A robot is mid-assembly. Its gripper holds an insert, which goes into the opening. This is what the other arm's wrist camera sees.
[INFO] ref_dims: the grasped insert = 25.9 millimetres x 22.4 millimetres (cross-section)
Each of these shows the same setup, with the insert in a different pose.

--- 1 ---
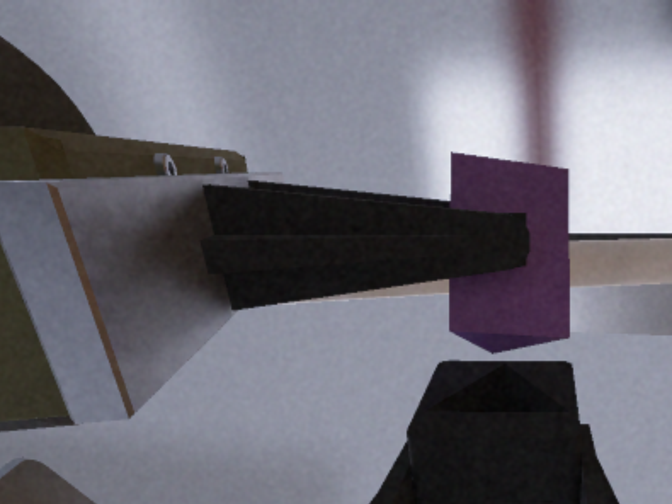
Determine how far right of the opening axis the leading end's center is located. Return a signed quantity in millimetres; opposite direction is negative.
+1.3
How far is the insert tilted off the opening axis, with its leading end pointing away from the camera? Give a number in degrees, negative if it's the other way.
-32
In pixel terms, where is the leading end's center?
(504, 341)
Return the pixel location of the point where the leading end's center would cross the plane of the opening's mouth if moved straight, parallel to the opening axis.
(505, 393)

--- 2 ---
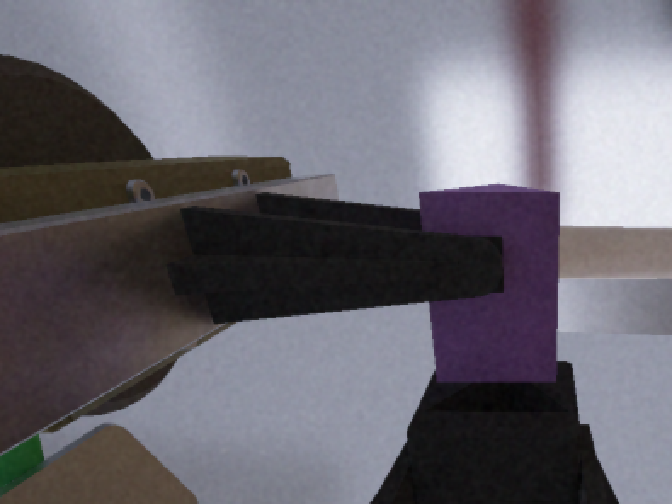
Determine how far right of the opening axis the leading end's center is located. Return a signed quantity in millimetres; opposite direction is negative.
0.0
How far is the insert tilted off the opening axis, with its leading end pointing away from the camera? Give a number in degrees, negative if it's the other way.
0
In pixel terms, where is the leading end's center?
(499, 368)
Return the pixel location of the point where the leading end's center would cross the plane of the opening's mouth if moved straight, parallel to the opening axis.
(500, 393)

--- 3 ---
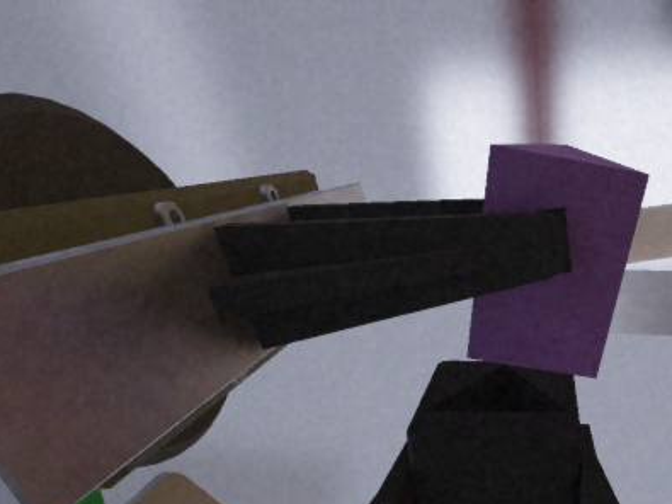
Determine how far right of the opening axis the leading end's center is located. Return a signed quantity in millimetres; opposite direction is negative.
+7.5
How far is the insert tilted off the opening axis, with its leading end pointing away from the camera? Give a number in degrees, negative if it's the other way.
+5
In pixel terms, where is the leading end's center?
(533, 351)
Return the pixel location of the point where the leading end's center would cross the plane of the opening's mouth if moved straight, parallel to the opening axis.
(533, 408)
